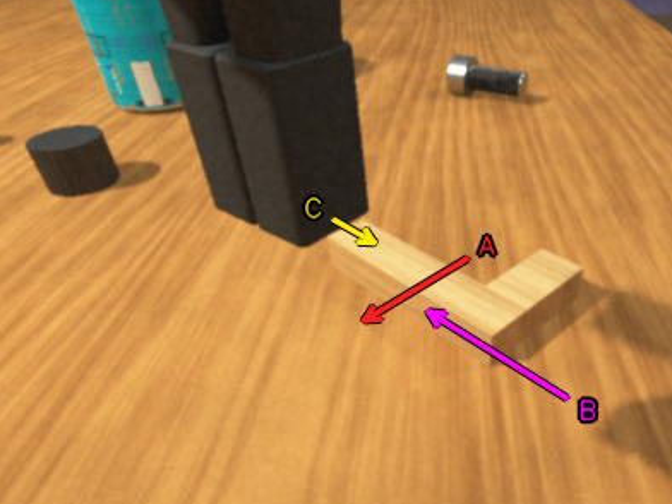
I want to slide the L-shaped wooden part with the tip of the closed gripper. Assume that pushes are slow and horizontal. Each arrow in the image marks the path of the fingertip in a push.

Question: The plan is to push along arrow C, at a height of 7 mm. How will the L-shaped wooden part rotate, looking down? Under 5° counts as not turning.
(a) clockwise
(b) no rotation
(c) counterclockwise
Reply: b
